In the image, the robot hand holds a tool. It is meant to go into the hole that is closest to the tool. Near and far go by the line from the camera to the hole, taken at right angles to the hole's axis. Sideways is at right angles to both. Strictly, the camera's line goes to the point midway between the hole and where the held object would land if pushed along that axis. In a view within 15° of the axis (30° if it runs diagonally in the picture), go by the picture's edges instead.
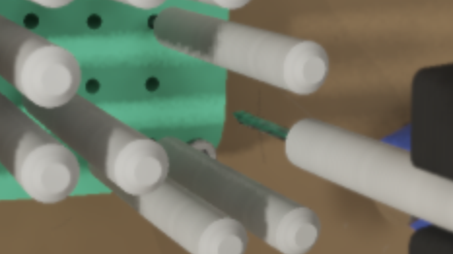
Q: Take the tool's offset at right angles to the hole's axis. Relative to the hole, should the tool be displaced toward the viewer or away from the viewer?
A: Toward the viewer
